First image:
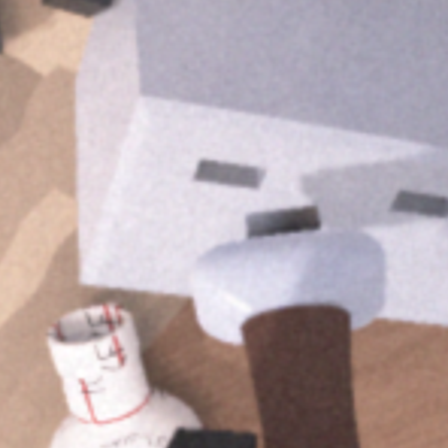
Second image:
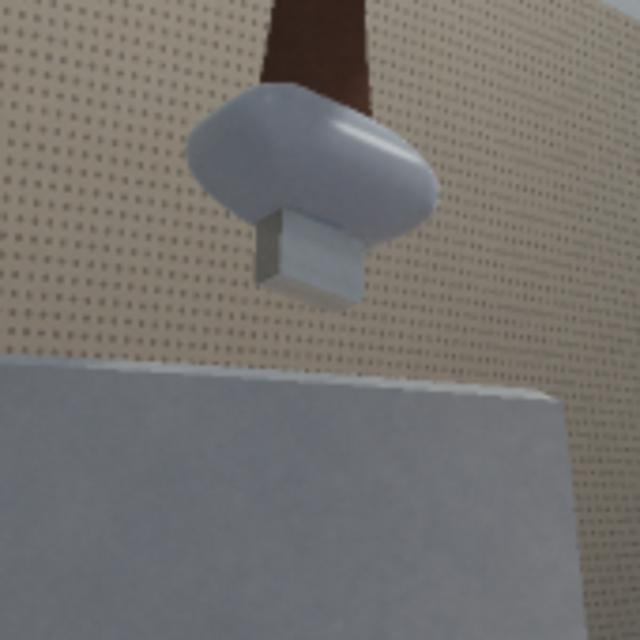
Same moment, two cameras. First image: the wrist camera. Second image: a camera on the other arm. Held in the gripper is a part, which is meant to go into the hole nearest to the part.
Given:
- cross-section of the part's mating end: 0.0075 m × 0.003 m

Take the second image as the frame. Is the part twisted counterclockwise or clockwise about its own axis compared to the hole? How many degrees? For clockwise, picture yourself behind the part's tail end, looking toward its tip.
23° counterclockwise

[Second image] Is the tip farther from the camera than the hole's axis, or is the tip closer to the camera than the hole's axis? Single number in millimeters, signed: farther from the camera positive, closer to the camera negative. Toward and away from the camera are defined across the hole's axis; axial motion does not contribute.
-3.3

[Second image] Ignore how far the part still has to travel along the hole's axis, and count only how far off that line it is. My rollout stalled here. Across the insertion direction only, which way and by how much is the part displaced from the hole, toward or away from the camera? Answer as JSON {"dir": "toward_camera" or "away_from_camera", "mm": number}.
{"dir": "toward_camera", "mm": 3.3}

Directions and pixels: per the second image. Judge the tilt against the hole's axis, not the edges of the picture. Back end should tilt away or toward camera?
away

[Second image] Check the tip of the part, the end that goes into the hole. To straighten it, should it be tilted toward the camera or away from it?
Toward the camera

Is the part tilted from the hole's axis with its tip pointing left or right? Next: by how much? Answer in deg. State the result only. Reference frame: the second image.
6° left

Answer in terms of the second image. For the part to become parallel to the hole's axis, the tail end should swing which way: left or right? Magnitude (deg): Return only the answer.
6° left

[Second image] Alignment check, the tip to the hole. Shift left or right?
Right

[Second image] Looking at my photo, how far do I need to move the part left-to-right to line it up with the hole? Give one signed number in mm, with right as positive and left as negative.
+3.1 mm

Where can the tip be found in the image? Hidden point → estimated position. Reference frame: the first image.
(282, 219)

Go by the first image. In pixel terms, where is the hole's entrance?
(230, 175)

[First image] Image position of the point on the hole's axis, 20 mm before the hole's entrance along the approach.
(253, 317)

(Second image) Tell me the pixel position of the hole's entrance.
(360, 415)

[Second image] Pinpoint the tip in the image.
(308, 294)

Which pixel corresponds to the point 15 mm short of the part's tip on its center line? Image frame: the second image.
(316, 113)

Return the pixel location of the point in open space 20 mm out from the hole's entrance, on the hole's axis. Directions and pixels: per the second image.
(341, 174)

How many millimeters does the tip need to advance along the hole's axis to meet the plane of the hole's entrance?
8.1 mm

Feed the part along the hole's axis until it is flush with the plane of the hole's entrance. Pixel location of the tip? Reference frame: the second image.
(314, 398)

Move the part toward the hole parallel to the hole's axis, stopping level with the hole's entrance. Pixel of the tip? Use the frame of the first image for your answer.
(272, 166)
